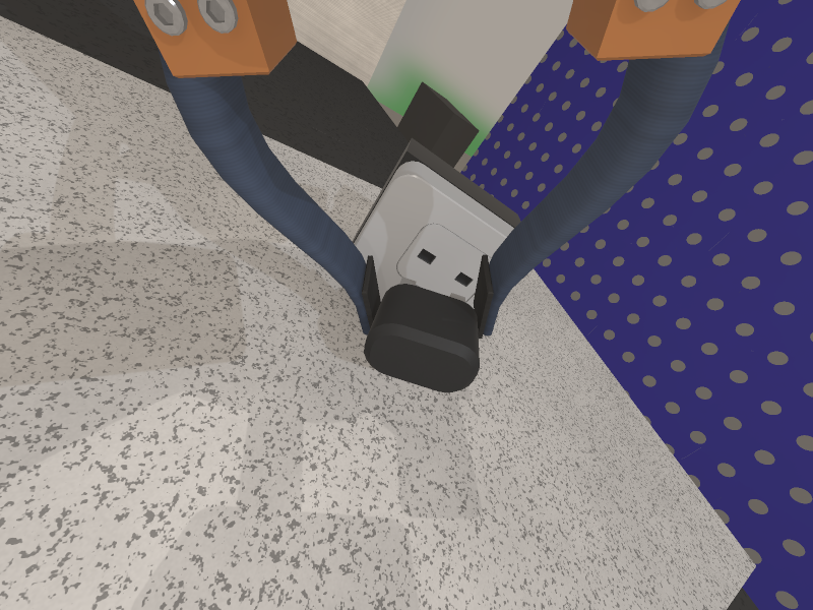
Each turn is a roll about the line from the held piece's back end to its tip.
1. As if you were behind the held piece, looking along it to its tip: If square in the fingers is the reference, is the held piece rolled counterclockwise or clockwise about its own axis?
Clockwise
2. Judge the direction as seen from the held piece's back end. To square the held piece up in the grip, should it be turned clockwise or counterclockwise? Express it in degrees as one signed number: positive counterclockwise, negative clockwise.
17.4
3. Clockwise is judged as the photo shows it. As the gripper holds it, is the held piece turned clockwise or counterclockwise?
Clockwise
